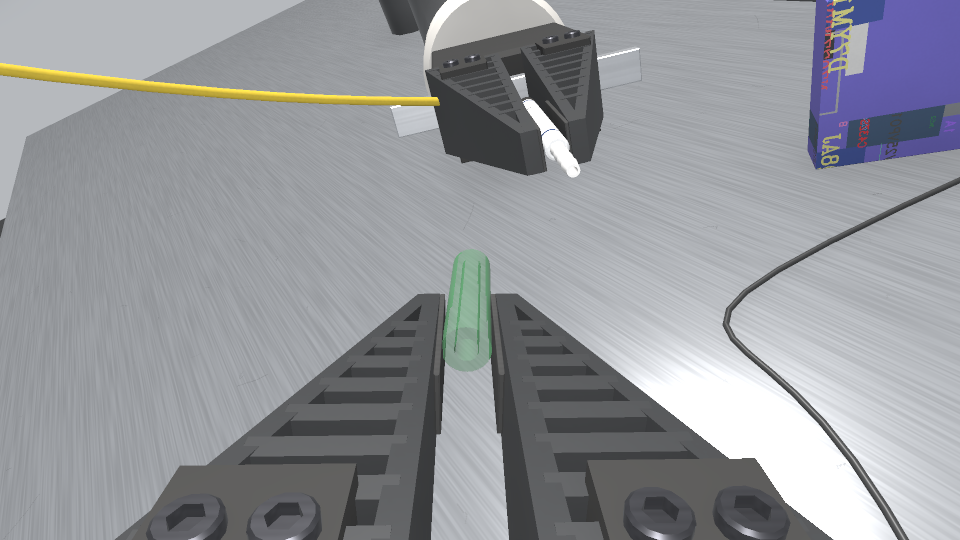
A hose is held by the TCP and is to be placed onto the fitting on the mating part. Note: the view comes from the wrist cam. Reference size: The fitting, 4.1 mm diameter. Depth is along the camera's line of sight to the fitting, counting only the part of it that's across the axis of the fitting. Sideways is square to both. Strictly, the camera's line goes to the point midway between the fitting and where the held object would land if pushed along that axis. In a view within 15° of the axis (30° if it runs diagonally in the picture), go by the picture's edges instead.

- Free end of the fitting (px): (573, 170)
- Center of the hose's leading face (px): (471, 266)
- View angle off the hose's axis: 21.6°
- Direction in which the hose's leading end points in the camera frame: [0.00, -0.38, 0.93]
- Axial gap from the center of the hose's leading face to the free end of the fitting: 0.9 mm
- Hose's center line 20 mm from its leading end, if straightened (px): (477, 307)
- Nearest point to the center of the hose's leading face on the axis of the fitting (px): (574, 171)
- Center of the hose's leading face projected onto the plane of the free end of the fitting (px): (471, 264)
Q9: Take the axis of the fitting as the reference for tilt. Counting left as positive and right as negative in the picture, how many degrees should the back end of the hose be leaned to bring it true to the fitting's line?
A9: -2.6°
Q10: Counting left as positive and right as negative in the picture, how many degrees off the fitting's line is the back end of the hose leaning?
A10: 2.6°
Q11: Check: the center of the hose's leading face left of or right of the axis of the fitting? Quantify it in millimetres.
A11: 30.9 mm left
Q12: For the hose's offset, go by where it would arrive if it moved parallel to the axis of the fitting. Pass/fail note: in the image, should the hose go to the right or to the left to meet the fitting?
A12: To the right
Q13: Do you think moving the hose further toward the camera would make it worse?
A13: No
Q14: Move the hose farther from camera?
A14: No
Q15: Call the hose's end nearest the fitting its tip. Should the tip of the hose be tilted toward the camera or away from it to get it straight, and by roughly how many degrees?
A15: Toward the camera, 7.0°
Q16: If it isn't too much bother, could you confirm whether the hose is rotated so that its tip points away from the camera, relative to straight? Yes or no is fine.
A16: Yes
